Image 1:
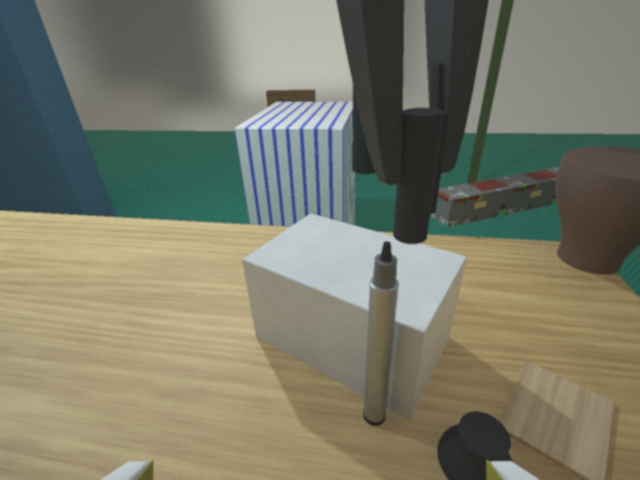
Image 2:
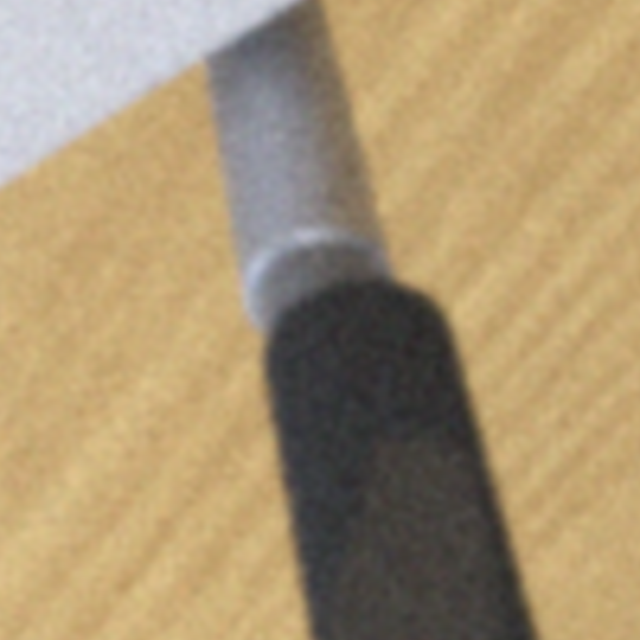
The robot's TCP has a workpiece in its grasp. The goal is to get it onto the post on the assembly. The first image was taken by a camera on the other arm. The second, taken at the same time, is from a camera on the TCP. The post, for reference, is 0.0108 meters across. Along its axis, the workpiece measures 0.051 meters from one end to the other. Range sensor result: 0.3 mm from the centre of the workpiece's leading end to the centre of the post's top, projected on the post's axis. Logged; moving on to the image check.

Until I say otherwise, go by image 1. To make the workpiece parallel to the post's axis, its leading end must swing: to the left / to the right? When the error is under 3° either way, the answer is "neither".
neither

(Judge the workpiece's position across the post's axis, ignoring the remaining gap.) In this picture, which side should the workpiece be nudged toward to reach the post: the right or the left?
It should be nudged toward the left.

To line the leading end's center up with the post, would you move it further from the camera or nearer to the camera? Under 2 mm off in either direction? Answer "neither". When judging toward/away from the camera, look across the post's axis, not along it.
Nearer

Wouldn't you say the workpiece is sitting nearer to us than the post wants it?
No
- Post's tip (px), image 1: [387, 243]
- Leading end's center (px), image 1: [409, 236]
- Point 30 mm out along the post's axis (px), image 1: [392, 175]
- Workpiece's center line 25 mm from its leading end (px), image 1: [415, 181]
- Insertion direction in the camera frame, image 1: [0.04, 0.86, 0.51]
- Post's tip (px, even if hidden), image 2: [356, 461]
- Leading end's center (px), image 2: [357, 350]
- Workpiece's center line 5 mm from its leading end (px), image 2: [368, 396]
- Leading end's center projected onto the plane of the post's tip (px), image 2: [357, 347]
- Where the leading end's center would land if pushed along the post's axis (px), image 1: [409, 236]

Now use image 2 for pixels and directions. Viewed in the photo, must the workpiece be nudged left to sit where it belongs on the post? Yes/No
Yes

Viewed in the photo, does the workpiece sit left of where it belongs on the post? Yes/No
No
